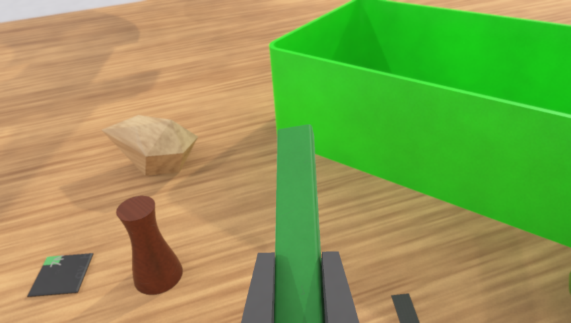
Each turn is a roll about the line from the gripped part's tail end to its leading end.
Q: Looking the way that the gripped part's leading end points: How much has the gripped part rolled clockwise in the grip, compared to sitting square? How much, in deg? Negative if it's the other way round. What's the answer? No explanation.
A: -11
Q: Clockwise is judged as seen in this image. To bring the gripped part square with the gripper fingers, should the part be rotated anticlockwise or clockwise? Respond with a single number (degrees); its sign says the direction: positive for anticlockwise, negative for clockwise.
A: -11
